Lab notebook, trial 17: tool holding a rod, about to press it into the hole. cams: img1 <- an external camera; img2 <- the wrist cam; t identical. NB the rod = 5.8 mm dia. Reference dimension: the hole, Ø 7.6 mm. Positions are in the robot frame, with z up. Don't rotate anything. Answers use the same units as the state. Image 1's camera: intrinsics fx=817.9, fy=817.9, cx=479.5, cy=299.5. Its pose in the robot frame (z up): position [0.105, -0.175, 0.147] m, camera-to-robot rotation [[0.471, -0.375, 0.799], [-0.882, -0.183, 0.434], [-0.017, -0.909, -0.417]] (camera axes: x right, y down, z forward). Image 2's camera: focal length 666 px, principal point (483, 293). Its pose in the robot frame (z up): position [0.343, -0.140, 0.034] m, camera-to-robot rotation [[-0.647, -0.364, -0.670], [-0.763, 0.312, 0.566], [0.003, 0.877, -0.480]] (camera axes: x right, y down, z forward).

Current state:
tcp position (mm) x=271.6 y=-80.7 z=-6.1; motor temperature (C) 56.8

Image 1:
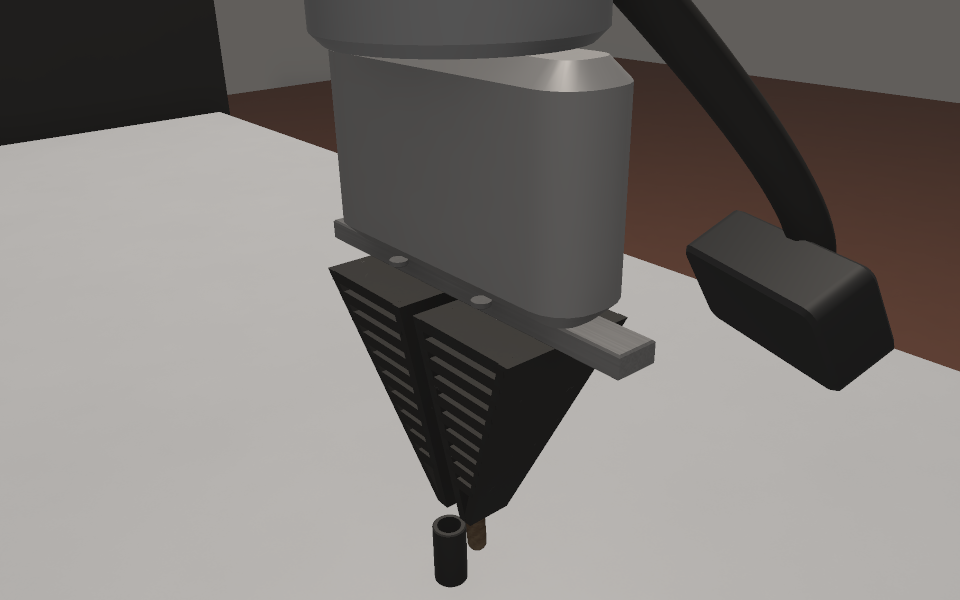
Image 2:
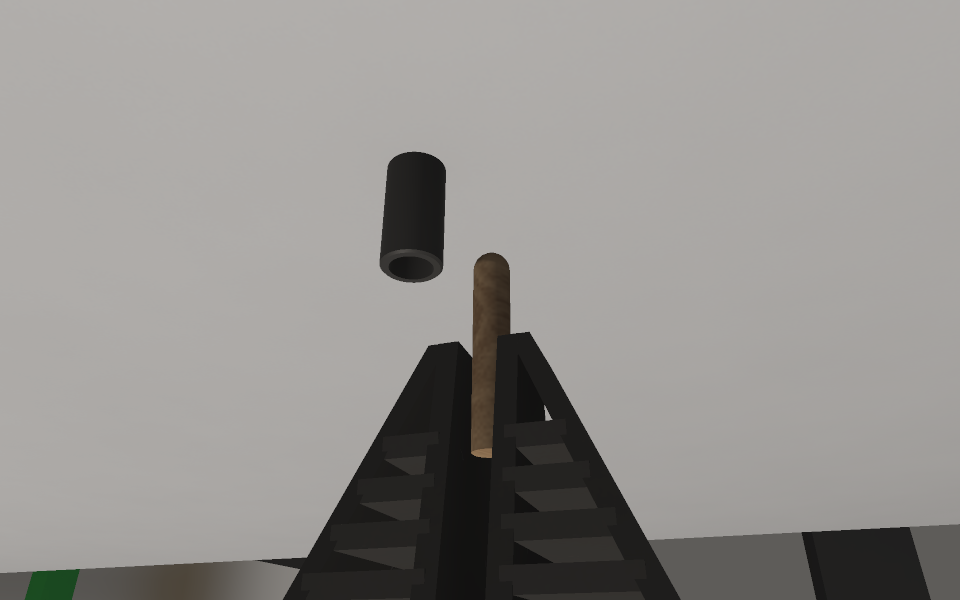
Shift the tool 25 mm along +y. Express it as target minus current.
x=0.0 y=25.0 z=0.0

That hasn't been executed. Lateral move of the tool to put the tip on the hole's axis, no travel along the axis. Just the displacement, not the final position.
x=5.3 y=13.0 z=0.0
